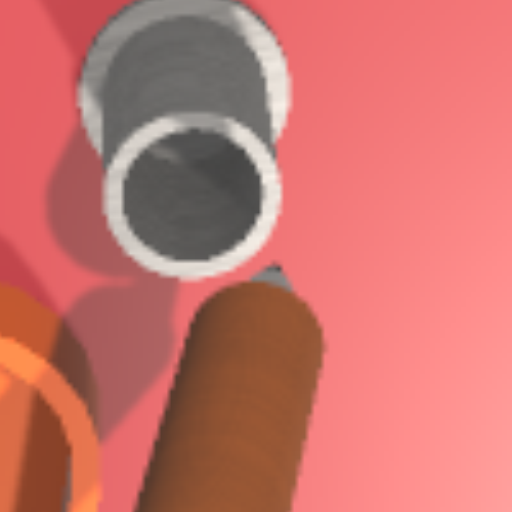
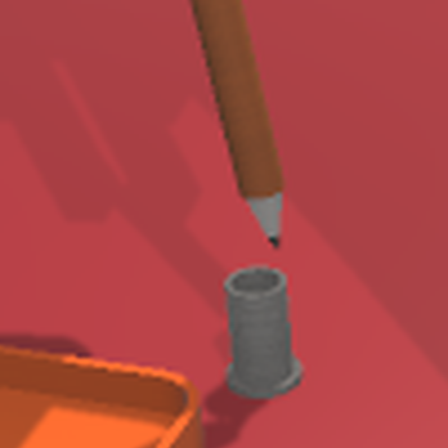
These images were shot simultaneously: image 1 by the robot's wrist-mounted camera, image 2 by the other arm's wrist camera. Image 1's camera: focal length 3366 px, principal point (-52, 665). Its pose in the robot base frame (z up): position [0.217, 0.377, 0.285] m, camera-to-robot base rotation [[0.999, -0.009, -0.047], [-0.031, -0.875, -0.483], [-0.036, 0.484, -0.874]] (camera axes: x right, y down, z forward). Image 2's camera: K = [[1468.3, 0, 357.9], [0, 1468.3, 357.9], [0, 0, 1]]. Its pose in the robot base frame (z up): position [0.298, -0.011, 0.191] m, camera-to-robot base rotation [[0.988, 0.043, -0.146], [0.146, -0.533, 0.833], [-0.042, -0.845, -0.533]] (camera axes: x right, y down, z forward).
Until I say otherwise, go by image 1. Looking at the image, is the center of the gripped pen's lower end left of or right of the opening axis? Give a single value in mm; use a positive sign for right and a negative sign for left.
6.0

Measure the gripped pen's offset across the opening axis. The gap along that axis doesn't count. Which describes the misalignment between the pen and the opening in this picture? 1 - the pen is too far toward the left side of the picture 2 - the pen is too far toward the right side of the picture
2

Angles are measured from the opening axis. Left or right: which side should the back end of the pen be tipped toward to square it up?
Right

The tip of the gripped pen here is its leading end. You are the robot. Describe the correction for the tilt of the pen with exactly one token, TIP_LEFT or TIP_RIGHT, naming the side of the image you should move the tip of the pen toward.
TIP_LEFT

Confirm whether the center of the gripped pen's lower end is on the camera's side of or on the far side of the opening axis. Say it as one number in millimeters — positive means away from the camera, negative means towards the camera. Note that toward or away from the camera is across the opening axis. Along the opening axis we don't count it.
3.0

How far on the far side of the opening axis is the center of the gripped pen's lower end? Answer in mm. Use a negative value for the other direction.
3.0
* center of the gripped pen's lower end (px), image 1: (274, 269)
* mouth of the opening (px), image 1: (192, 196)
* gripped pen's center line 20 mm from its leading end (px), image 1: (248, 373)
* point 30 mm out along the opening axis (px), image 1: (203, 344)
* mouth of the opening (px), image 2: (255, 281)
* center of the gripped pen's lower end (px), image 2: (276, 248)
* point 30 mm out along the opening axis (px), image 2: (244, 162)
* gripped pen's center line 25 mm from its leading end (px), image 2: (252, 147)
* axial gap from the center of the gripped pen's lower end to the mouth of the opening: 10.2 mm
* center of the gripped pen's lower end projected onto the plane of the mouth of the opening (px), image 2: (280, 287)
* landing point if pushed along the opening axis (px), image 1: (268, 221)

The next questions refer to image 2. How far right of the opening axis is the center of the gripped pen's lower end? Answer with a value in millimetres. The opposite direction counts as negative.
5.5

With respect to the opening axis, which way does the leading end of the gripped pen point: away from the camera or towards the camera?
towards

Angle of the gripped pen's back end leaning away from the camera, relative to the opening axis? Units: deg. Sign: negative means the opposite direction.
1.7
